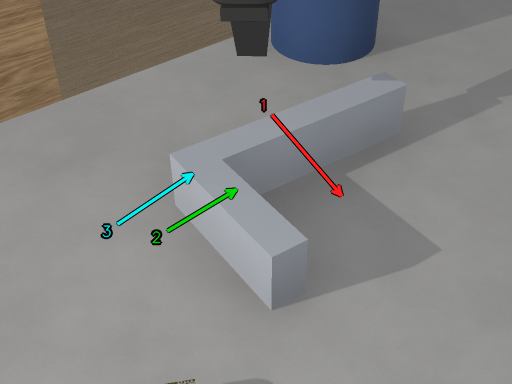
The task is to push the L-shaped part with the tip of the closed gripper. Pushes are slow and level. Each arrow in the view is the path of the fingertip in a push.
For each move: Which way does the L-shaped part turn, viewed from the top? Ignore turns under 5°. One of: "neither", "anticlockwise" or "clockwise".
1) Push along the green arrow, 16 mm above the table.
neither
